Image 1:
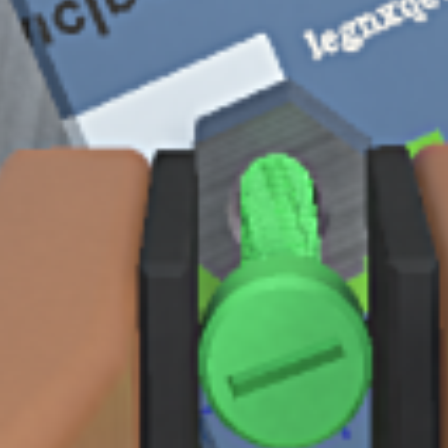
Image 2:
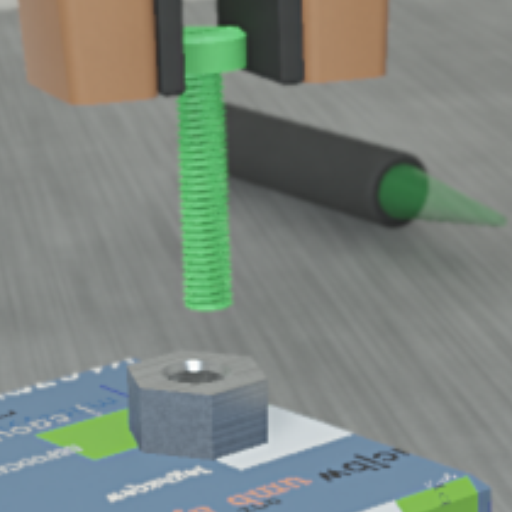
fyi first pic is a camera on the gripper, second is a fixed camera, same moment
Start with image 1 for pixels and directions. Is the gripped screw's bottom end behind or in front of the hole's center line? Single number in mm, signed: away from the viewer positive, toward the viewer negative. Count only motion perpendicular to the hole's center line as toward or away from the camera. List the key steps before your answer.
Image 1: tip at (276, 189), hole at (279, 208)
Image 2: tip at (208, 304), hole at (196, 371)
Let g be the gap along the axis, d the offset away from image 1's camera, and s the offset to the right in image 1
s ≈ -0.1 mm
In image 1 it looks -1.2 mm out along the axis: 0.29 g + 0.96 d = -1.2
In image 2 it looks 6.8 mm out along the axis: 0.95 g + 0.29 d - 0.11 s = 6.8
Solving: g = 8.3 mm, d = -3.8 mm
Final answer: -3.8

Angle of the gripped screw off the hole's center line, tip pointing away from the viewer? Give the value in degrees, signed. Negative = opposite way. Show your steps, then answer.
If it were straight, the gripped screw would be seen about 16° from end-on
It's seen about 19° from end-on
Its tail end leans 19 - 16 = 3° away from the viewer, so its tip points toward the viewer
Final answer: -3
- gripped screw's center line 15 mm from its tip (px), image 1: (280, 274)
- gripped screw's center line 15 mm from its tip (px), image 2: (202, 160)
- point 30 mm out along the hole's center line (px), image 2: (189, 89)
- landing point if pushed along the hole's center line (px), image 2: (210, 382)
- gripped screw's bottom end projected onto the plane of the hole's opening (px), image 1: (275, 155)

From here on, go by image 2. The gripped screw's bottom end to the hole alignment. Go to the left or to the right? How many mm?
1.4 mm left

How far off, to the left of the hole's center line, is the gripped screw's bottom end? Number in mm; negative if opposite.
-1.4

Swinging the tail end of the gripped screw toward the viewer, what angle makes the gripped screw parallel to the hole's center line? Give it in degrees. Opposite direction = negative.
2

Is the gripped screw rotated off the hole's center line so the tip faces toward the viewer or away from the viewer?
toward
